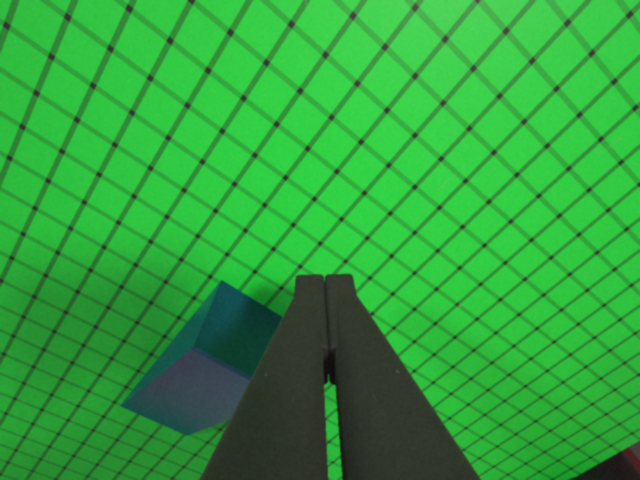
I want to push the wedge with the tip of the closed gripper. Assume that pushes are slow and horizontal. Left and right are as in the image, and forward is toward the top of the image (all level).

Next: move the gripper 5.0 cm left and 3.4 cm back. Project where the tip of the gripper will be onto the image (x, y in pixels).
[190, 367]

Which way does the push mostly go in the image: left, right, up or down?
left

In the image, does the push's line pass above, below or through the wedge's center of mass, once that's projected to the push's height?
Above it

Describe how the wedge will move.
It slides, and turns counterclockwise by about 20° (seen from above).

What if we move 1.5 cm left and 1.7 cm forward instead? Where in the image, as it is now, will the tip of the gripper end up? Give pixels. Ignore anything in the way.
[277, 244]

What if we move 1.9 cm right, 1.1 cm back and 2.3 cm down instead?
[368, 279]

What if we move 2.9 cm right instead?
[410, 289]

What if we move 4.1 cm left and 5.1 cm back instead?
[220, 400]

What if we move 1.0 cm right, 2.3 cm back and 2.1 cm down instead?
[346, 308]

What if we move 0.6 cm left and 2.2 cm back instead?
[306, 342]

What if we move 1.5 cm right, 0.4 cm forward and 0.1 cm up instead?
[370, 281]
